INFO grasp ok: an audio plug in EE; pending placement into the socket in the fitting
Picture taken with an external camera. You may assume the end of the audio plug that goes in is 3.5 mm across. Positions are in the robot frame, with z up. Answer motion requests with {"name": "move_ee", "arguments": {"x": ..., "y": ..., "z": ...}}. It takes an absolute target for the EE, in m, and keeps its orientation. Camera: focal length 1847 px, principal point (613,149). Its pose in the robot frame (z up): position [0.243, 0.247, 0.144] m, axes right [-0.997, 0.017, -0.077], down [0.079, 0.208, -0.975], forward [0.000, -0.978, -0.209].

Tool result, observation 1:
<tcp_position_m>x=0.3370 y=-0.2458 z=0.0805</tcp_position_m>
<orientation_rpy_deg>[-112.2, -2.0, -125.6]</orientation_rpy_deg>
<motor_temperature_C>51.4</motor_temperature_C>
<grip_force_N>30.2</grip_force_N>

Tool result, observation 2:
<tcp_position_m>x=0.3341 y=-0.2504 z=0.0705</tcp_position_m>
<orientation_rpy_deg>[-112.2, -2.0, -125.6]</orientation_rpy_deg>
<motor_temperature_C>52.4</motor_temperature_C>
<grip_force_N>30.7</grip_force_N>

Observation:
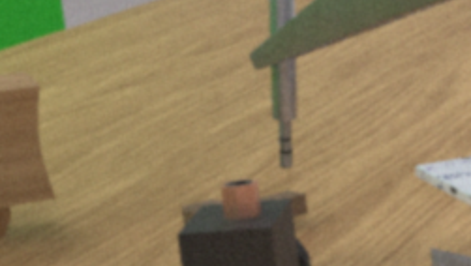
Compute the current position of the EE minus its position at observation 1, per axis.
x=-0.0029 y=-0.0046 z=-0.0100
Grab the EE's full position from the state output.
x=0.3341 y=-0.2504 z=0.0705
